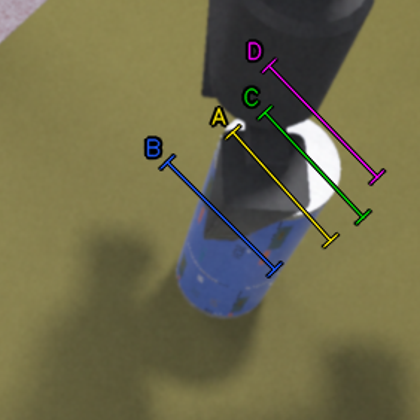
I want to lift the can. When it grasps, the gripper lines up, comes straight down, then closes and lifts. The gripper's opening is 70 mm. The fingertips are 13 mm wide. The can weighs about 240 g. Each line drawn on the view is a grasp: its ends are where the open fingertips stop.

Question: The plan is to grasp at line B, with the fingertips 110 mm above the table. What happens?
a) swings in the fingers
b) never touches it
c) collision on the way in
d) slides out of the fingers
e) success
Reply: d
